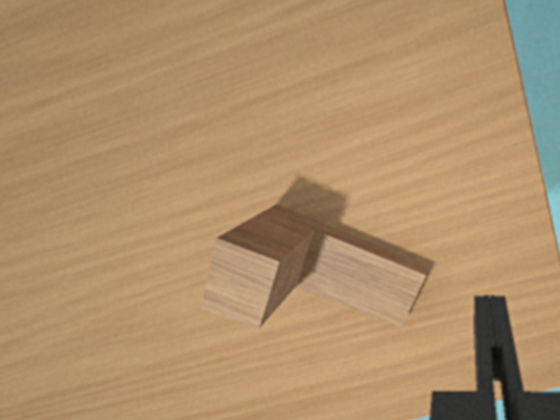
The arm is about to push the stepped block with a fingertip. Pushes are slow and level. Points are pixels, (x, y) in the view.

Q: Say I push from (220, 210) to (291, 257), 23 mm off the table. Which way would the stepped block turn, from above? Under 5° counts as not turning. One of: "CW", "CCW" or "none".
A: none
